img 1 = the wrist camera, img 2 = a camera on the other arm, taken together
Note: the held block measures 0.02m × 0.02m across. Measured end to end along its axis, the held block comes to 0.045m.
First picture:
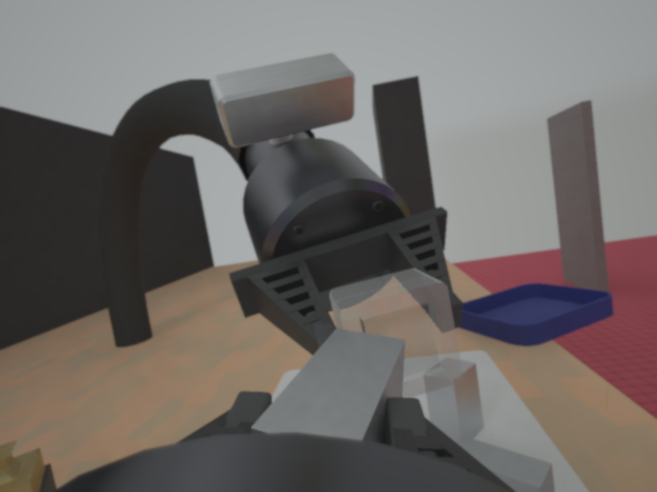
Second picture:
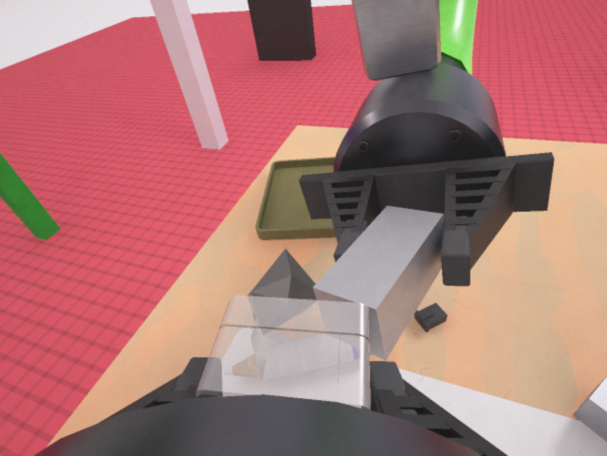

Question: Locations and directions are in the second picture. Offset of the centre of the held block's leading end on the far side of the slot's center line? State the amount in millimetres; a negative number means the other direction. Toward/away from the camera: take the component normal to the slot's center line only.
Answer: -1.0
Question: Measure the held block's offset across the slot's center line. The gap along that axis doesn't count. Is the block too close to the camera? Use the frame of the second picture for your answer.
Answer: Yes.
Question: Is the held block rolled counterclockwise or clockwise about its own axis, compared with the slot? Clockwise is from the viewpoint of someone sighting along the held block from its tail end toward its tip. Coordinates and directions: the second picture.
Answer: Clockwise
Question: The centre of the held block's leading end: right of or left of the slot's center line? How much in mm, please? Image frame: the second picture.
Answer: 12.7 mm right
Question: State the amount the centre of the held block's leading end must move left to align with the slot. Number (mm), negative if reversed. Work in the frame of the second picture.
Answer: 12.7
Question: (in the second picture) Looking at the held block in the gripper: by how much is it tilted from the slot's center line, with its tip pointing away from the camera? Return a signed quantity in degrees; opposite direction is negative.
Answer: 3
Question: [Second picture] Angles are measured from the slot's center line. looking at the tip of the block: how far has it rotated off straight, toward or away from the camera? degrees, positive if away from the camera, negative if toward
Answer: +3°
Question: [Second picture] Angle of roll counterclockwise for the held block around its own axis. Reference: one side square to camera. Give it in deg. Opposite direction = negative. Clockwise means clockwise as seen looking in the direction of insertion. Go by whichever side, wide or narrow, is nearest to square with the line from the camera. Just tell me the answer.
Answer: -32
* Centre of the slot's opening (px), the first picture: (404, 346)
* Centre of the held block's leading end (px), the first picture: (369, 365)
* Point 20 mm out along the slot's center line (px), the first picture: (429, 376)
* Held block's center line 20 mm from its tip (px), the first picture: (346, 406)
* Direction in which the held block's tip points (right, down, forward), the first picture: [0.36, -0.21, 0.91]
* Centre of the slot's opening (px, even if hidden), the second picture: (300, 339)
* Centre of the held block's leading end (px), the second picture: (349, 323)
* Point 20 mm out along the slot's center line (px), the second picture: (309, 283)
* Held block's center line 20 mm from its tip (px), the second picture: (382, 278)
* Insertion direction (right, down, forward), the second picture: [-0.11, 0.64, -0.76]
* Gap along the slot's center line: 6.0 mm
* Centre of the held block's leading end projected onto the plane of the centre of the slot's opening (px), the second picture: (348, 342)
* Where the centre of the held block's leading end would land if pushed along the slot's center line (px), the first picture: (364, 357)
